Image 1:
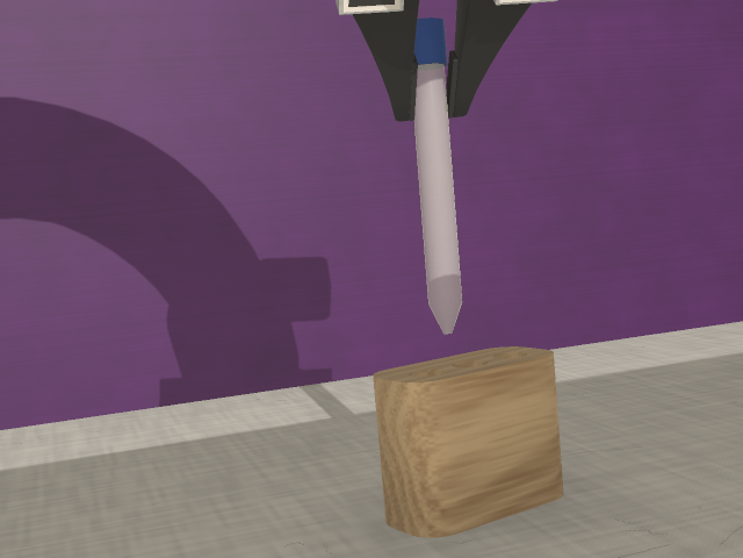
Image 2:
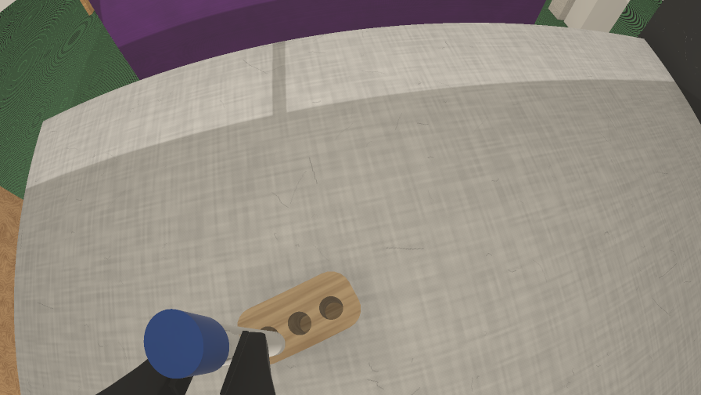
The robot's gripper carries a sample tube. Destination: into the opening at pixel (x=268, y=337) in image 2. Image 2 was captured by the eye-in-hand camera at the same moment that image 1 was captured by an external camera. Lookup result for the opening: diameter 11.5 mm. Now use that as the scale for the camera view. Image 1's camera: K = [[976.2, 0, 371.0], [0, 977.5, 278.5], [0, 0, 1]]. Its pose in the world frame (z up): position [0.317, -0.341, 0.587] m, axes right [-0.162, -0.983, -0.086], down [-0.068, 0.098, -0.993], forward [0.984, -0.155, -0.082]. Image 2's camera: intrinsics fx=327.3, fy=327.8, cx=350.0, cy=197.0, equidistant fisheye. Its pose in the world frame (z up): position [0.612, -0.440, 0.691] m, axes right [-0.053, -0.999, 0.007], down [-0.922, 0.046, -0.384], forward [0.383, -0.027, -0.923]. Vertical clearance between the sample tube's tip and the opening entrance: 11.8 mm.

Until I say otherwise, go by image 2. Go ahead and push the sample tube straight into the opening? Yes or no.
No. Shift the sample tube 7.1 mm left and 1.7 mm up in the image. Then slide it straight in.
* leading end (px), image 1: (447, 333)
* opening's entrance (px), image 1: (427, 373)
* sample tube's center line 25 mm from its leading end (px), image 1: (441, 251)
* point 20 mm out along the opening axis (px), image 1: (421, 308)
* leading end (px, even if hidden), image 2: (277, 343)
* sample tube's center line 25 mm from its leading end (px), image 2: (264, 343)
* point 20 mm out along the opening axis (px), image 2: (257, 339)
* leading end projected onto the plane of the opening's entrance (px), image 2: (282, 342)
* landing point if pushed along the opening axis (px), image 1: (450, 371)
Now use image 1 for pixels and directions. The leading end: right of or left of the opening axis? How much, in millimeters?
7.2 mm right
